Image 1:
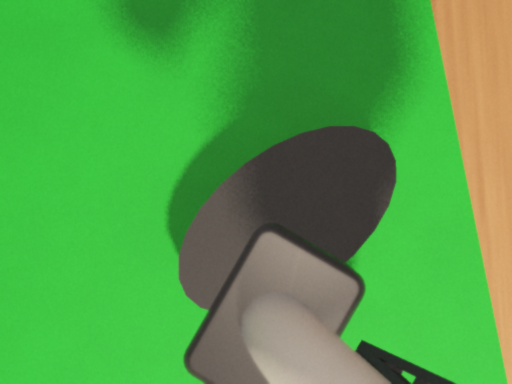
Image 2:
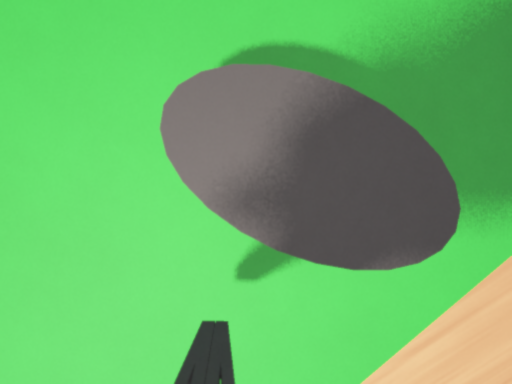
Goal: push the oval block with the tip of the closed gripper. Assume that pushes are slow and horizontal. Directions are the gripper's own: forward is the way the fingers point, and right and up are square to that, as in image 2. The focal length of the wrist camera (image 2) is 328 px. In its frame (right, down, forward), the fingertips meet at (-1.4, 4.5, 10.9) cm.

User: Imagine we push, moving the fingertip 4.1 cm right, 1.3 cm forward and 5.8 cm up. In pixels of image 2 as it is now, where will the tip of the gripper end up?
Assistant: (343, 153)

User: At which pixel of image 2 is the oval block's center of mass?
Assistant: (305, 170)

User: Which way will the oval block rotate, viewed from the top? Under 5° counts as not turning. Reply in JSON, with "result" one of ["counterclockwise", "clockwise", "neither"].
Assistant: {"result": "counterclockwise"}

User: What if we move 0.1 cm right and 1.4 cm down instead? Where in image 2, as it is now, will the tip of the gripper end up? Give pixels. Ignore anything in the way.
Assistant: (218, 362)
